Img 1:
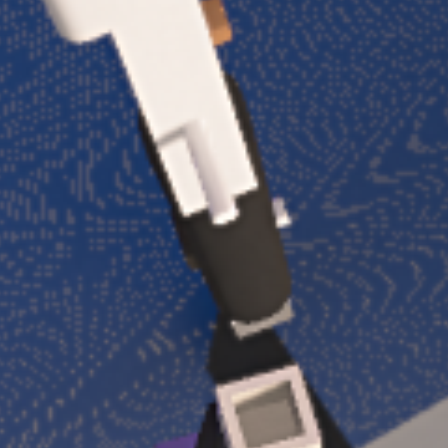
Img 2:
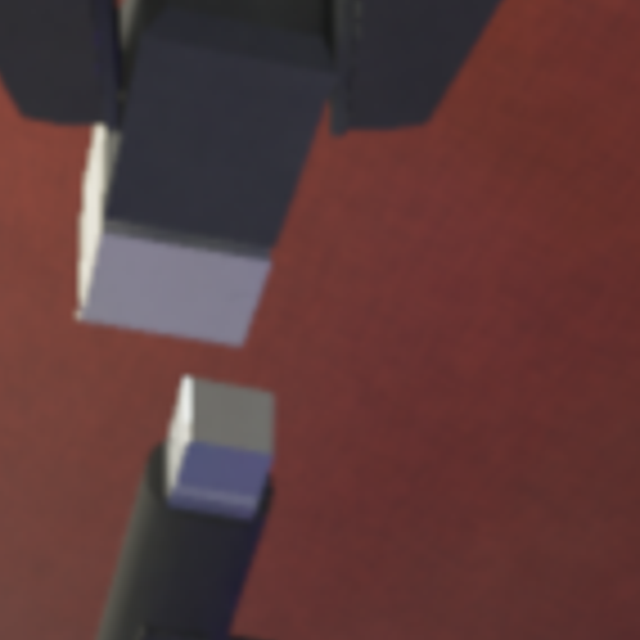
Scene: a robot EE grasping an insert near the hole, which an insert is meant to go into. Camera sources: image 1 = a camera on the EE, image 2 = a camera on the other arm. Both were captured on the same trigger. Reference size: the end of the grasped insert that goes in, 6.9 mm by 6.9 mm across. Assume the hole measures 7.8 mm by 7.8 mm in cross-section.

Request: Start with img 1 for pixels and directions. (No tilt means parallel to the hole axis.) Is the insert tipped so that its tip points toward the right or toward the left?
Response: Its tip points toward the right.

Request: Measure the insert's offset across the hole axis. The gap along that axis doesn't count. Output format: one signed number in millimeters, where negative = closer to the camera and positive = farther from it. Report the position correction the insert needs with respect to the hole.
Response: -8

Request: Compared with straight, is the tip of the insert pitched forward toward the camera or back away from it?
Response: The tip is pitched back away from the camera.

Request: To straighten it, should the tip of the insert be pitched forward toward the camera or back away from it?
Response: The tip should be pitched forward toward the camera.

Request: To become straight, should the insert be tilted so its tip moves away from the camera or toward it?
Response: It should be tilted so its tip moves toward the camera.

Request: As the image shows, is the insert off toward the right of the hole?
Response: No

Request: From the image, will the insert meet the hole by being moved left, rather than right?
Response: No

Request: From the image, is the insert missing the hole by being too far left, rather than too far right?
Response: Yes
